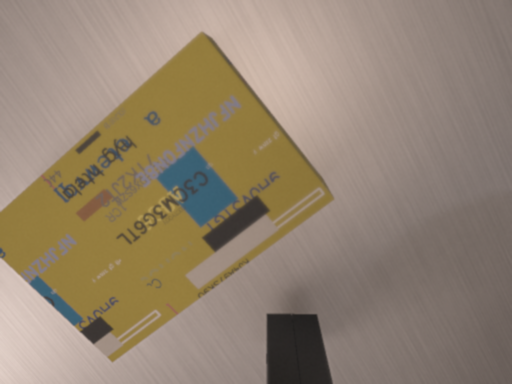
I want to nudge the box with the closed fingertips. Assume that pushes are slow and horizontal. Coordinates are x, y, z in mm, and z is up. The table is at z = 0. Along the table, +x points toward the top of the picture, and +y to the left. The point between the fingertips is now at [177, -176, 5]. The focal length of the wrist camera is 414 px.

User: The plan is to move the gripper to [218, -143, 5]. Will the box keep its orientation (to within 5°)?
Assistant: Yes.
